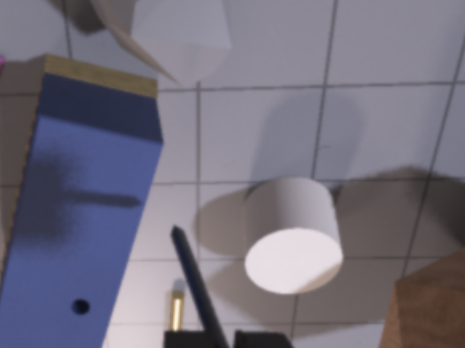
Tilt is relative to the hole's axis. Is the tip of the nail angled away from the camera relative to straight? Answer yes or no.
yes

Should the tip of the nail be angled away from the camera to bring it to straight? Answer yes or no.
no

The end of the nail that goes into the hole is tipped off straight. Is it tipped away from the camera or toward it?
away

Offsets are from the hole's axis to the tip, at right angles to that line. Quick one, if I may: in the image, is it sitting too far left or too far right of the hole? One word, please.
right

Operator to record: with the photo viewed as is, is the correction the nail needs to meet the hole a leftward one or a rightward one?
Leftward

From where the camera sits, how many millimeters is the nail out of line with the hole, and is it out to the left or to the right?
22.2 mm, to the right

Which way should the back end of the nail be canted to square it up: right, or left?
It should be canted left.

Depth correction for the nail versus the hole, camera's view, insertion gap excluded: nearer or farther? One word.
farther

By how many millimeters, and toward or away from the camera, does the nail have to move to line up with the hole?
26.8 mm away from the camera.
